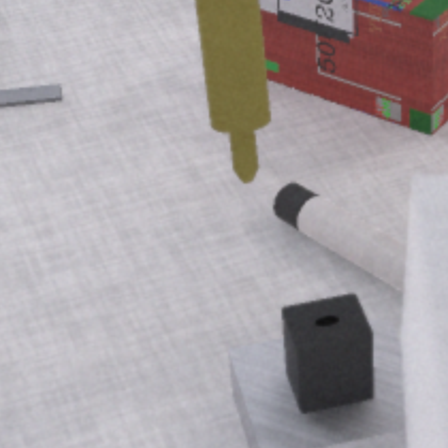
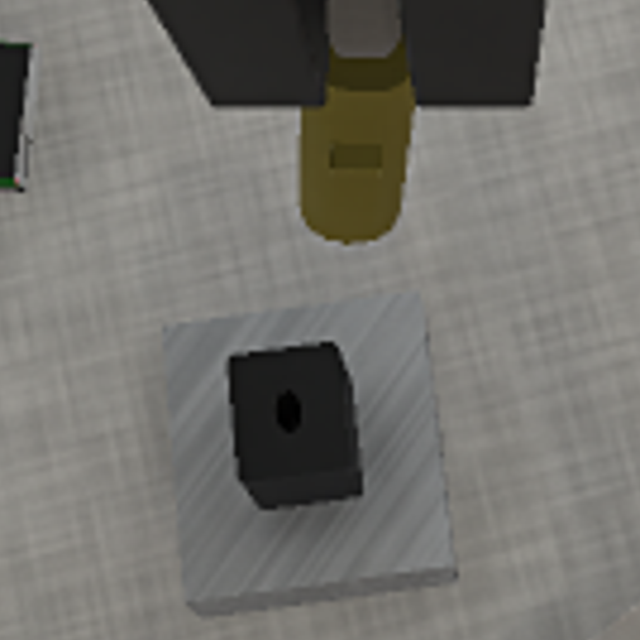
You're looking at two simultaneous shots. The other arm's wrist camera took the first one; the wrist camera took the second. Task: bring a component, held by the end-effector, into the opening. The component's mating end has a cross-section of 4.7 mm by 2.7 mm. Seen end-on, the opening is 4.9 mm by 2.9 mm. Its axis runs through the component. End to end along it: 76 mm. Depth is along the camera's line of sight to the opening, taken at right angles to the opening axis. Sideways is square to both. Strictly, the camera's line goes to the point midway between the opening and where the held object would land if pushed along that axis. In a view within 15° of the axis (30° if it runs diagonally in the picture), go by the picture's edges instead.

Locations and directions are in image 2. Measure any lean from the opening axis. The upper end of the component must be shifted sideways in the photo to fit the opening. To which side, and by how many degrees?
Left, 7°
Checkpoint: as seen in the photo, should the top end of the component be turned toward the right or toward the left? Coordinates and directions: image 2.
left
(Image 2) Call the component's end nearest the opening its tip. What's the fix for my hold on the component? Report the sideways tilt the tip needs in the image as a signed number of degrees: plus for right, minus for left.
7°
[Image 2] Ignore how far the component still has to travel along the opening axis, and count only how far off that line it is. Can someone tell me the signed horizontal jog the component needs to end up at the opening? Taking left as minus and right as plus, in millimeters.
-13.1 mm
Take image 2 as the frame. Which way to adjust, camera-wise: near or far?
Near.
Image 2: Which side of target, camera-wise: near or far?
Far.
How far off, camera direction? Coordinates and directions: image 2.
7.8 mm too far from the camera.
